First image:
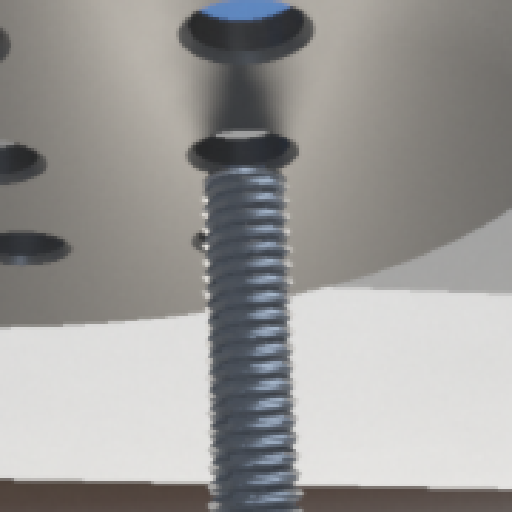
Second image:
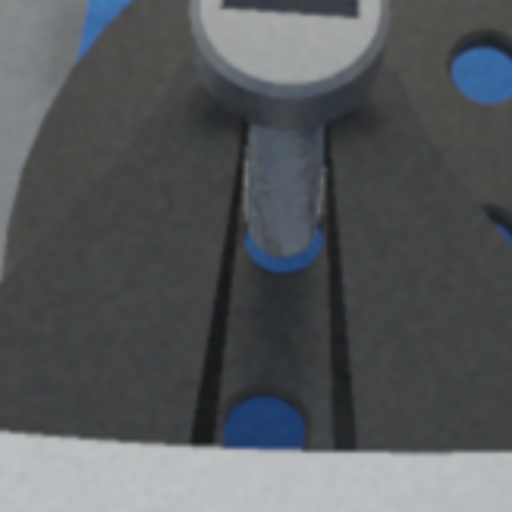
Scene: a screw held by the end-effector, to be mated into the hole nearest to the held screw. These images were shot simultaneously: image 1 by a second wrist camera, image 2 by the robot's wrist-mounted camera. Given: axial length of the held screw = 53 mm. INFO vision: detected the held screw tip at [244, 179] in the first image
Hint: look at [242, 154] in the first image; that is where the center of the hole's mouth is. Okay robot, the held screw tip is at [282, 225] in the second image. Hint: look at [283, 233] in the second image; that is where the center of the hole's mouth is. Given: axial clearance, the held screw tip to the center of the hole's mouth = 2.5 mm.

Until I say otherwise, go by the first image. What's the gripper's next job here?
It's lined up and straight, so push it straight in.
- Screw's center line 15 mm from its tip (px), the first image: [250, 338]
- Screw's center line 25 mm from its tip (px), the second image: [285, 143]
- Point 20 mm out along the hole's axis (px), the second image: [283, 172]
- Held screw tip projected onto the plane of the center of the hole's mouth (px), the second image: [282, 232]
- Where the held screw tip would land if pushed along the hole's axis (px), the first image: [243, 154]
